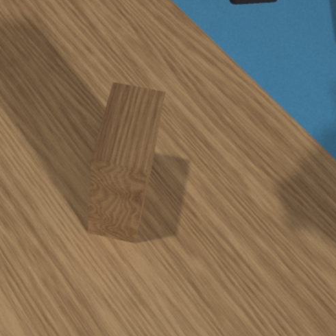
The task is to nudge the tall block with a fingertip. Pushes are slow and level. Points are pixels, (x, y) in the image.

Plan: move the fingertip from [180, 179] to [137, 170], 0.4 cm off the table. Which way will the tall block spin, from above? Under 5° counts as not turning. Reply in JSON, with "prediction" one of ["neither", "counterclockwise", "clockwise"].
{"prediction": "counterclockwise"}
